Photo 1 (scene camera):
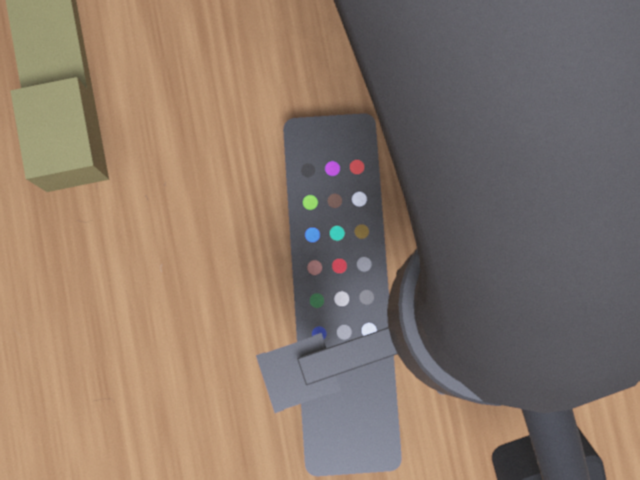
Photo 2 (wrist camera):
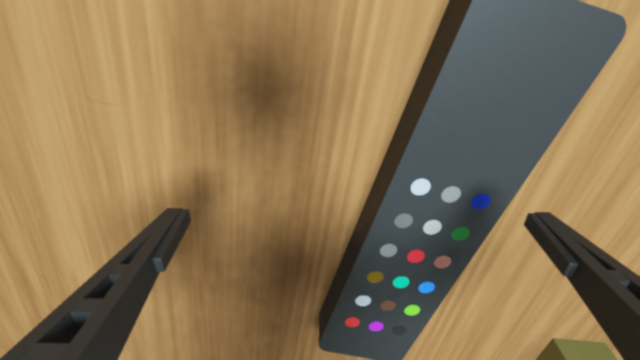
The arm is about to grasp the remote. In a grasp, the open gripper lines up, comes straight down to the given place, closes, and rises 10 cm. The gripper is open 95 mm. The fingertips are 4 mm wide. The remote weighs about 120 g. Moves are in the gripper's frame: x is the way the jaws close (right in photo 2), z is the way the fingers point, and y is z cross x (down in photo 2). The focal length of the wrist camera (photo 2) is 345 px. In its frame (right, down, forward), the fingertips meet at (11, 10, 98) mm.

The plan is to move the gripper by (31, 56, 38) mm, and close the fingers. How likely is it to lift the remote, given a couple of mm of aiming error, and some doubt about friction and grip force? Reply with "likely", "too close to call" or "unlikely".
likely
